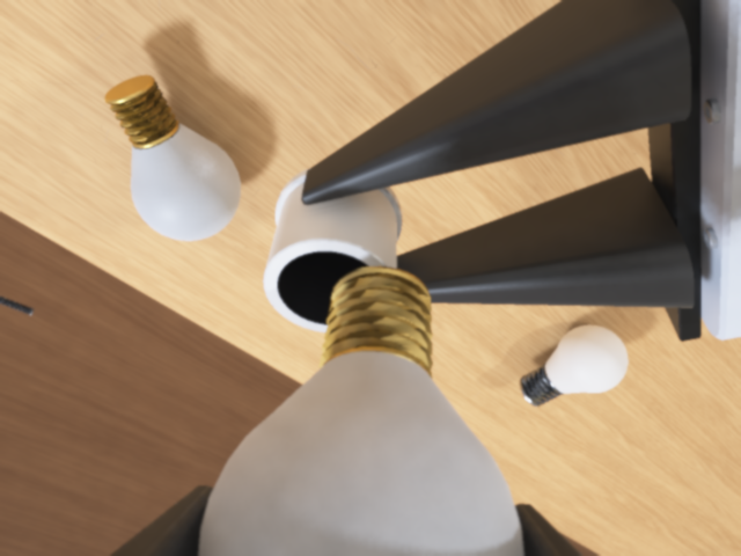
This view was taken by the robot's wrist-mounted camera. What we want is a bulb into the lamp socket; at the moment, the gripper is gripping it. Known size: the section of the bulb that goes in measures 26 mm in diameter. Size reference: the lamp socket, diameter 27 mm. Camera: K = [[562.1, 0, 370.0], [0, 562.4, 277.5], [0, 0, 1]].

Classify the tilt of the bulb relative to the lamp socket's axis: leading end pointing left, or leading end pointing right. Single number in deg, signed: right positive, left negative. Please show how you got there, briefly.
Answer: Leading end at (381, 299)
50 mm back along its center line: (365, 493)
If it were straight, that would be at (373, 488)
The difference has a component of 7.3 px left
At about 5.24 px/mm, that's 7.3 / 5.24 = 1.4 mm
Its rear end leans asin(1.4 / 50) = 2° that way, so its leading end points right
Answer: +2

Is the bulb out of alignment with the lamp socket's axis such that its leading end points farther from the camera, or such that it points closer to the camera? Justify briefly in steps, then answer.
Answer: Leading end at (381, 299)
50 mm back along its center line: (365, 493)
If it were straight, that would be at (373, 488)
The difference has a component of 5.5 px farther from the camera
At about 2.42 px/mm, that's 5.5 / 2.42 = 2.3 mm
Its rear end leans asin(2.3 / 50) = 3° that way, so its leading end points closer to the camera
Answer: closer

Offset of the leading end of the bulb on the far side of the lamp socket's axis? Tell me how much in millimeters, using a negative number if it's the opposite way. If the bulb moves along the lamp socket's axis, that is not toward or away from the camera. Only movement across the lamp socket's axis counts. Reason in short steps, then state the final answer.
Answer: Leading end at (381, 299), lamp socket at (329, 290)
Gap along the axis ≈ 1.0 mm
Pushed straight in, it lands at (381, 296)
Its miss has a component of 0.9 px farther from the camera
Scale that way ≈ 2.76 px/mm
Offset = 0.9 / 2.76 = 0.3 mm
Answer: +0.3

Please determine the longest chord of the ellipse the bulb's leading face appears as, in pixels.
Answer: 93 px

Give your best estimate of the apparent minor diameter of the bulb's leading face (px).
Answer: 62 px

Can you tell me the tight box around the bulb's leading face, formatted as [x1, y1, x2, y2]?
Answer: [335, 266, 427, 328]

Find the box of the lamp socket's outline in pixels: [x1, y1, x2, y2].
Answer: [276, 250, 382, 325]

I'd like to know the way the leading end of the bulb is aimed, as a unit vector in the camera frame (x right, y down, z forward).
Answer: [0.07, -0.72, 0.69]

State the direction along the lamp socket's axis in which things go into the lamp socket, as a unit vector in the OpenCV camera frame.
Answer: [0.04, -0.69, 0.72]

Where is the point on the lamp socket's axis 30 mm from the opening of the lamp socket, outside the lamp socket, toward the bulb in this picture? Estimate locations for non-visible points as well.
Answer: (316, 389)

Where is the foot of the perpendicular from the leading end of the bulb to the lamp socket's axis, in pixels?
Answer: (329, 293)
